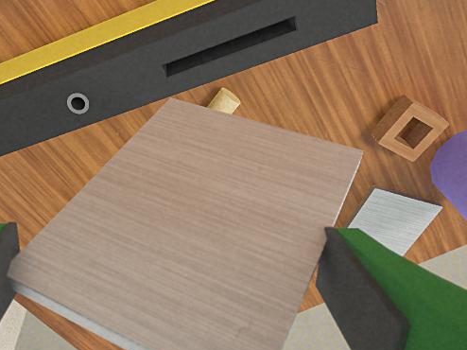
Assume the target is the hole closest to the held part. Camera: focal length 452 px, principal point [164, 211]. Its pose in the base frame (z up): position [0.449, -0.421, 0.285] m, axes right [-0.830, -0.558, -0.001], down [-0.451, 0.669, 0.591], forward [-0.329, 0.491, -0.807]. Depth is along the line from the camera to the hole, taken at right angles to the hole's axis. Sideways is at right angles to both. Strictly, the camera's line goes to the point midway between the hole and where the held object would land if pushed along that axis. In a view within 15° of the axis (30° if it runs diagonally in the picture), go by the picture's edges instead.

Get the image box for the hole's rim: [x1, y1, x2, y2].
[162, 17, 296, 77]
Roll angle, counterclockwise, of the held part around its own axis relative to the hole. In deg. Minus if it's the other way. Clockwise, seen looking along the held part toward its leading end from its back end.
-21
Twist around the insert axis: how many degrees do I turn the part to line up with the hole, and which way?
21°, counterclockwise
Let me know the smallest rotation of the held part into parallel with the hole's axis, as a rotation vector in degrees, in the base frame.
[26, -19, 0]
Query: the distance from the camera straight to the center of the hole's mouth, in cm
21.2 cm
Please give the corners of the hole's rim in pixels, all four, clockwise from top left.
[162, 65], [294, 17], [296, 30], [166, 77]
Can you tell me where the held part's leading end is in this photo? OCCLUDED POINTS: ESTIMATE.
[258, 129]
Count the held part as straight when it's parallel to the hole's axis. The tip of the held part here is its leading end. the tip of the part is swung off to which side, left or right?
right
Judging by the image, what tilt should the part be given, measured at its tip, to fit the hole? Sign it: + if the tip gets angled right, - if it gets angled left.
-32°
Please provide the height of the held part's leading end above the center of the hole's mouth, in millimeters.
79.9
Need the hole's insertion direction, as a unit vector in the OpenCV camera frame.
[0.00, -0.59, 0.81]
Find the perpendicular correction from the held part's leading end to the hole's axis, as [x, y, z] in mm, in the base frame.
[0.0, 0.1, 0.0]
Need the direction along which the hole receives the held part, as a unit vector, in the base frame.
[0.00, 0.00, -1.00]
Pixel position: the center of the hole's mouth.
[227, 48]
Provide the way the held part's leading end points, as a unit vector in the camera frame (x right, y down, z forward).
[0.49, -0.65, 0.58]
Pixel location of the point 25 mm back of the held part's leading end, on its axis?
[222, 180]
